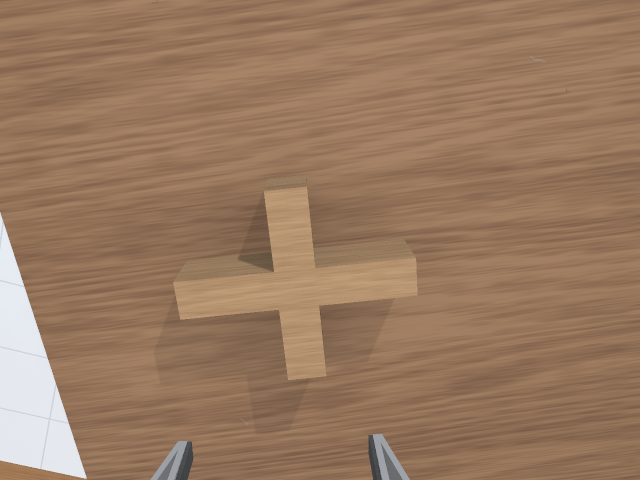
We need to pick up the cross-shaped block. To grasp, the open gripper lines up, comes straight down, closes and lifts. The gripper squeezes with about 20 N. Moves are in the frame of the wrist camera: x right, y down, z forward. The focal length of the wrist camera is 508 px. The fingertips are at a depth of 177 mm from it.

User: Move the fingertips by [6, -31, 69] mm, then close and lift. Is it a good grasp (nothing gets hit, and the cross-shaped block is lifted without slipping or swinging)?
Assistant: Yes
